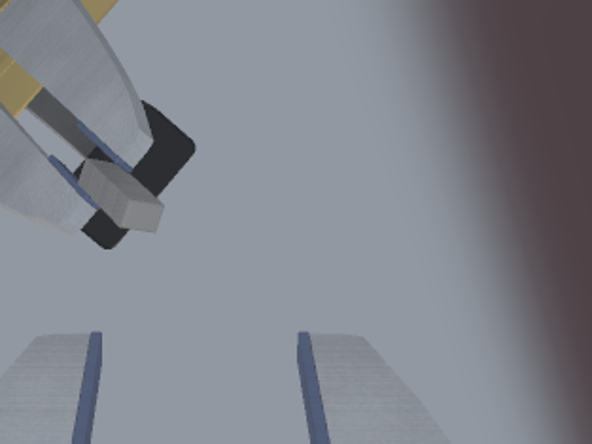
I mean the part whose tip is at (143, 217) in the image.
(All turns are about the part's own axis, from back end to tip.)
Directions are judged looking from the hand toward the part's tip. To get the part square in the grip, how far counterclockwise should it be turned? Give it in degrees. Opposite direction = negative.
25
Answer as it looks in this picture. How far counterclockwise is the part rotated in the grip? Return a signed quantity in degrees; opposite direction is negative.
25
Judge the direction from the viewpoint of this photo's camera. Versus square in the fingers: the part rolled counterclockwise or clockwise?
Counterclockwise
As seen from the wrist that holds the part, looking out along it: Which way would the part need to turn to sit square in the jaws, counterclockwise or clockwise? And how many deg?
25° counterclockwise
